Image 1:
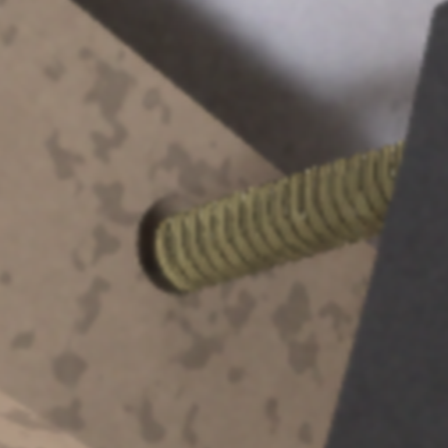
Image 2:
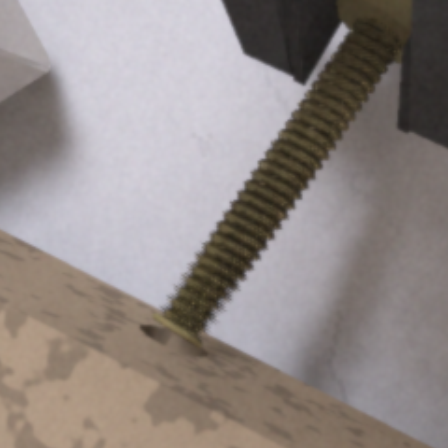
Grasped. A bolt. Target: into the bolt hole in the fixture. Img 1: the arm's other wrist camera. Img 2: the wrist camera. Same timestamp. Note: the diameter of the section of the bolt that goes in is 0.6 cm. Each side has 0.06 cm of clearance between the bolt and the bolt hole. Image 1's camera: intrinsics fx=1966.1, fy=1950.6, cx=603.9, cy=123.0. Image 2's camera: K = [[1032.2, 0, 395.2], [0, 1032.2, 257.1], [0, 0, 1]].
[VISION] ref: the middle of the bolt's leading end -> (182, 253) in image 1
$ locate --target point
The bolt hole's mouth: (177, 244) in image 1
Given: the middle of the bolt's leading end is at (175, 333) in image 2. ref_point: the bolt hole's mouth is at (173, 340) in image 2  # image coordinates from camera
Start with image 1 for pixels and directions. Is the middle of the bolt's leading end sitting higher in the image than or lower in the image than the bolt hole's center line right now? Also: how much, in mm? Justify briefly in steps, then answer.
Leading end at (182, 253), bolt hole at (177, 244)
Gap along the axis ≈ 0.9 mm
Pushed straight in, it lands at (174, 254)
Its miss has a component of 8.8 px down in the image
Scale that way ≈ 13.9 px/mm
Offset = 8.8 / 13.9 = 0.6 mm
Final answer: 0.6 mm lower
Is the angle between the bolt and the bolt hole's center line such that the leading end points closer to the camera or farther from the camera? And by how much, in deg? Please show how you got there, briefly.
If it were straight, the bolt would be seen about 39° from end-on
It's seen about 53° from end-on
Its rear end leans 53 - 39 = 14° farther from the camera, so its leading end points closer to the camera
Final answer: 14 degrees closer
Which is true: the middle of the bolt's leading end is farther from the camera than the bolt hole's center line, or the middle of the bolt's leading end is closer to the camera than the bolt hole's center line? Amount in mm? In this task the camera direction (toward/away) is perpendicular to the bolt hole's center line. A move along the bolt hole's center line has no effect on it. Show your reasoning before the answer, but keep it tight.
Image 1: leading end at (182, 253), bolt hole at (177, 244)
Image 2: leading end at (175, 333), bolt hole at (173, 340)
Let g be the gap along the axis, d the offset away from image 1's camera, and s the offset downward in image 1
s ≈ 0.6 mm
In image 1 it looks 0.2 mm out along the axis: 0.62 g + 0.78 d = 0.2
In image 2 it looks 0.7 mm out along the axis: 0.98 g + 0.08 d - 0.21 s = 0.7
Solving: g = 0.9 mm, d = -0.4 mm
Final answer: 0.4 mm closer
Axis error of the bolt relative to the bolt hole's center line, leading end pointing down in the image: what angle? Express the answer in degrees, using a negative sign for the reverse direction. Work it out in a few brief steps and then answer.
Leading end at (182, 253)
10 mm back along its center line: (295, 217)
If it were straight, that would be at (275, 242)
The difference has a component of 22.5 px up in the image
At about 14.51 px/mm, that's 22.5 / 14.51 = 1.6 mm
Its rear end leans asin(1.6 / 10) = 9° that way, so its leading end points down in the image
Final answer: 9
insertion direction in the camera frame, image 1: [-0.77, 0.11, 0.63]
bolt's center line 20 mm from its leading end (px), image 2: (287, 169)
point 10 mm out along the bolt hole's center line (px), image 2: (215, 249)
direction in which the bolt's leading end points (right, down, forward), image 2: [-0.53, 0.83, -0.19]
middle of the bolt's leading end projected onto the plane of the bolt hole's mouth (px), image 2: (171, 341)
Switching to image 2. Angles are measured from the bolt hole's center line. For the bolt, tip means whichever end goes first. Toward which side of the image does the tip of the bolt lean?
Left
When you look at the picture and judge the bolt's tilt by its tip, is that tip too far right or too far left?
The tip is too far left.
